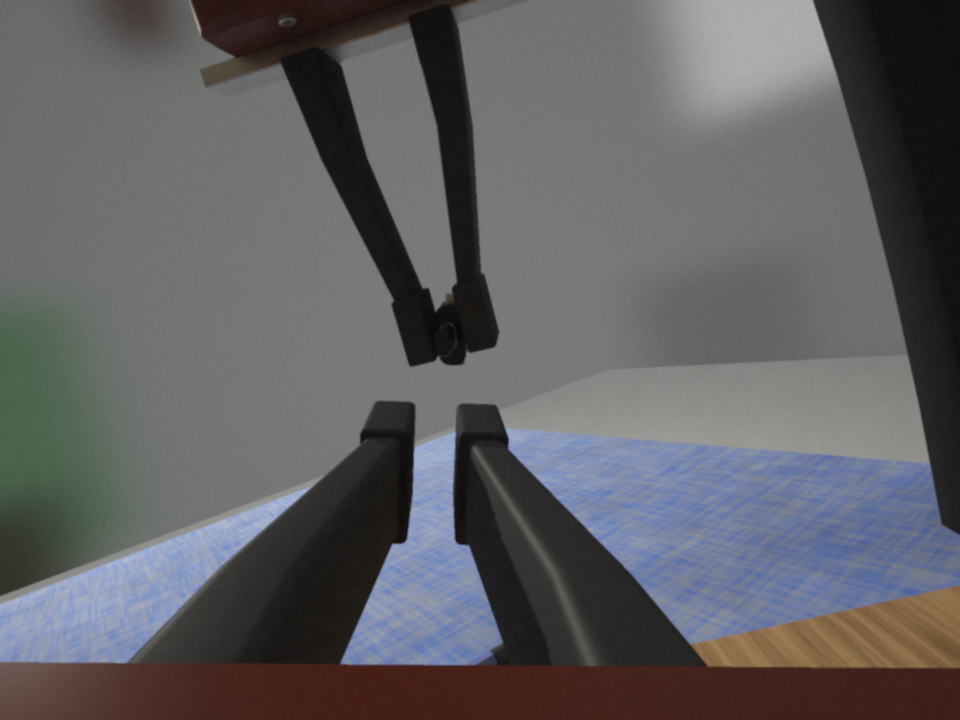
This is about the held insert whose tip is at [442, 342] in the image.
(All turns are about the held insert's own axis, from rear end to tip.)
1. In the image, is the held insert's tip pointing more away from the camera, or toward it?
Toward

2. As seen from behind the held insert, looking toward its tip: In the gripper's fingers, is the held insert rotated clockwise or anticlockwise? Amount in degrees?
10 deg anticlockwise

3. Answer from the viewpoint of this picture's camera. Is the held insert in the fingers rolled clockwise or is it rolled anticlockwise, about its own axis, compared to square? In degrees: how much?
10 deg clockwise
